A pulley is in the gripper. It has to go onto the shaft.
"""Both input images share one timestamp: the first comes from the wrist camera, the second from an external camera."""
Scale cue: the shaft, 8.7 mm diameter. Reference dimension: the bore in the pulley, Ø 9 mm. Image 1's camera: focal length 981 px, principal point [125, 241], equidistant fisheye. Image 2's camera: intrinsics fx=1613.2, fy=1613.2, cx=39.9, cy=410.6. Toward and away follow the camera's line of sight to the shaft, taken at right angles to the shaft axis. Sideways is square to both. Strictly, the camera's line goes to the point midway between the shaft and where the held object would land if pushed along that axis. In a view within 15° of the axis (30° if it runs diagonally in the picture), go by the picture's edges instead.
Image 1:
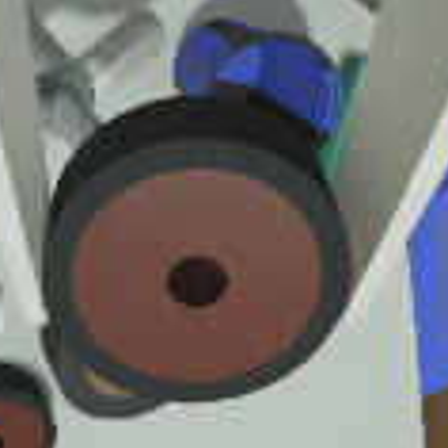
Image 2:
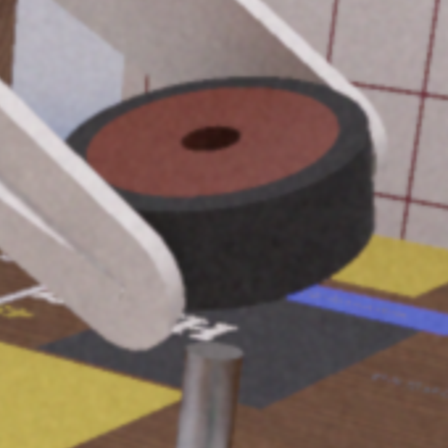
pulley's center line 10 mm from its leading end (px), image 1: [195, 259]
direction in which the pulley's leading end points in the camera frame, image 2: [0.16, 0.83, 0.54]

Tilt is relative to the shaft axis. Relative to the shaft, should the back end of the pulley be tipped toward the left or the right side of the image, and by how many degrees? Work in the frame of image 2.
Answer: Toward the right side, 11 degrees

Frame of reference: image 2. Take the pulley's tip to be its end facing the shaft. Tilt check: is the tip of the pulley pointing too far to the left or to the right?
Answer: right
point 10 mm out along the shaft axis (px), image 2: [221, 287]
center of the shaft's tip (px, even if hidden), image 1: [138, 205]
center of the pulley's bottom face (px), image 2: [221, 237]

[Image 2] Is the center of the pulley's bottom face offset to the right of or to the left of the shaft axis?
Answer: left

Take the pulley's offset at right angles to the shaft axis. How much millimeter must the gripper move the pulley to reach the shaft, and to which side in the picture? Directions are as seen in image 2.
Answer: 0.8 mm to the right
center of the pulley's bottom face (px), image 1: [192, 226]
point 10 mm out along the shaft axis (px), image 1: [157, 231]

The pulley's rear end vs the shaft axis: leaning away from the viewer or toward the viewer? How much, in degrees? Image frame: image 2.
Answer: toward, 16 deg
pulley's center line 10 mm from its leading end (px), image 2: [215, 177]

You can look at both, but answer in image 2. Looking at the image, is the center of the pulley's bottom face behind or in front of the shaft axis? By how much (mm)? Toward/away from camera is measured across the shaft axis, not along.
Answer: behind, 5.1 mm

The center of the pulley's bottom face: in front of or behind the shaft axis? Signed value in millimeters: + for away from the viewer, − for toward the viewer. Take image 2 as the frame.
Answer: 5.1
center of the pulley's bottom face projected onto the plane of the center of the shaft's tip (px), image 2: [210, 341]
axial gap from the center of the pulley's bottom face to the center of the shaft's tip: 16.5 mm
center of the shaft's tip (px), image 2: [214, 350]
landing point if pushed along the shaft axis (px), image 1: [157, 182]

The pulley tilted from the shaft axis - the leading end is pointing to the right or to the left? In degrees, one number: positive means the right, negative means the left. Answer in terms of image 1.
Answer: 16

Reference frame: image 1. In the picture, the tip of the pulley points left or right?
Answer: right
